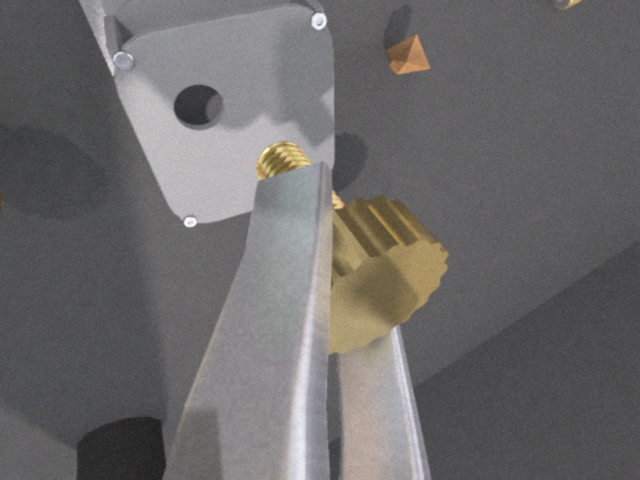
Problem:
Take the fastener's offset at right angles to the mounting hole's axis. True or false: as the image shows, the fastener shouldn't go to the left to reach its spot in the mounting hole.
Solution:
False

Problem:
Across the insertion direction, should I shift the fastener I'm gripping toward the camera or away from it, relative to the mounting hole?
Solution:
I should shift it toward the camera.

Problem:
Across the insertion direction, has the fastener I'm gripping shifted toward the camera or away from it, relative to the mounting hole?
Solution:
It has shifted away from the camera.

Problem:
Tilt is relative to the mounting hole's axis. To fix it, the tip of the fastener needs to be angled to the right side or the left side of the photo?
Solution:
It needs to be angled to the right side.

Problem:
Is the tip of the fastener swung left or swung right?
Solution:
It's swung left.

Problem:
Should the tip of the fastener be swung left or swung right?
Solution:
It should be swung right.
